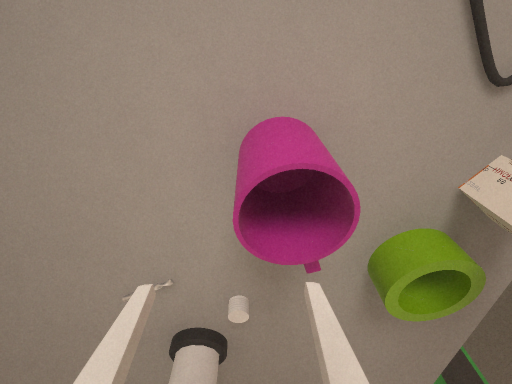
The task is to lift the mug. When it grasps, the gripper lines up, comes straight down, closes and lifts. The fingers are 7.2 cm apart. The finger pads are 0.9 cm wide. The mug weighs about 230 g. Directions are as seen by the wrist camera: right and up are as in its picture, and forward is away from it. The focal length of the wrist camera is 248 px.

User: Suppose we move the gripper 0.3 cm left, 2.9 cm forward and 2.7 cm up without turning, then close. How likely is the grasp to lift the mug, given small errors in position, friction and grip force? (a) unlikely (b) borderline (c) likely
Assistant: a

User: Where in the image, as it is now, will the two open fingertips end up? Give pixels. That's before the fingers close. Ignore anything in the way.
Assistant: [169, 224] and [289, 223]
